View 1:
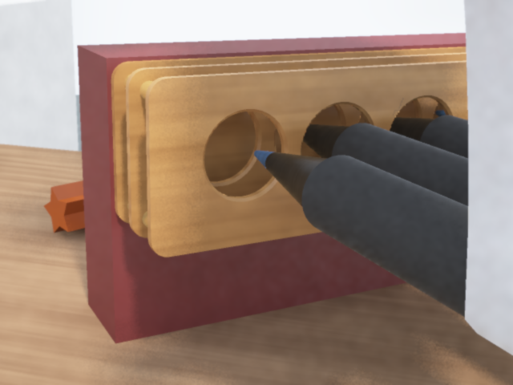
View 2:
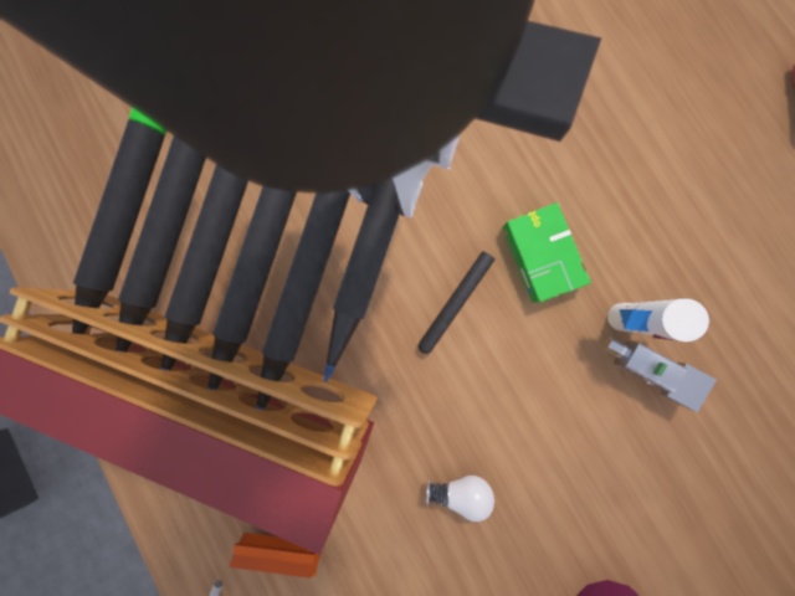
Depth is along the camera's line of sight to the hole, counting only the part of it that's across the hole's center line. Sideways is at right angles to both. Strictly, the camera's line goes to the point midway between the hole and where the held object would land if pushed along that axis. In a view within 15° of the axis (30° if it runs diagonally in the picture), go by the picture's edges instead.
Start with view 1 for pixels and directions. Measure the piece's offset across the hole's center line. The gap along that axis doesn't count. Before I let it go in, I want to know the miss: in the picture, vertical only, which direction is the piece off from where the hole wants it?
Up

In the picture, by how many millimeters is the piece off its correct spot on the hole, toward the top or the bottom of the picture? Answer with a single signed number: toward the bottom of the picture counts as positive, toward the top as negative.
-1.8 mm

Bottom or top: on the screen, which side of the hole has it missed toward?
top

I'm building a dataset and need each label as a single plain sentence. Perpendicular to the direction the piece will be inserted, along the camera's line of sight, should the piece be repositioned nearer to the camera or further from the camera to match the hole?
It should be repositioned further from the camera.
